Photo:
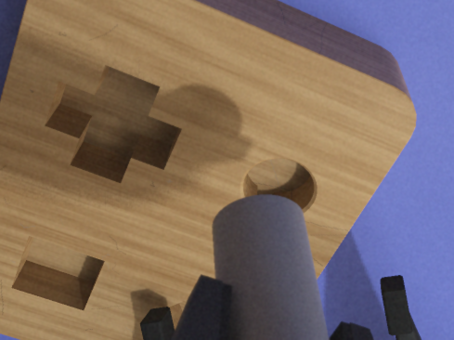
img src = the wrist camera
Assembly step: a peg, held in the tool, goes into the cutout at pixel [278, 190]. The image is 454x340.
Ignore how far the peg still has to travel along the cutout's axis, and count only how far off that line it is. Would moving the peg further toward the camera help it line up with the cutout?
No
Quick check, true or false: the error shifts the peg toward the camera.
True
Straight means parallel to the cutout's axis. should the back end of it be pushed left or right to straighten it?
left
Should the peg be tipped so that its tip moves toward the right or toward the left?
Its tip should move toward the right.
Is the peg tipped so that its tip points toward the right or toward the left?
Its tip points toward the left.
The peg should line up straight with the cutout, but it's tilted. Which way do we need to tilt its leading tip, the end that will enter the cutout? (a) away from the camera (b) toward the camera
a
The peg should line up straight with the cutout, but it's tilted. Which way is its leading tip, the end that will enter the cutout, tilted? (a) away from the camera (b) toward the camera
b
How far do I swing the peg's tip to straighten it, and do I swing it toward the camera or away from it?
14°, away from the camera
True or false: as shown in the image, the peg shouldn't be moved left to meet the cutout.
True
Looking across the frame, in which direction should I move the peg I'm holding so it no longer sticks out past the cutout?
To the right.
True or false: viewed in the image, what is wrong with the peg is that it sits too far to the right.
False
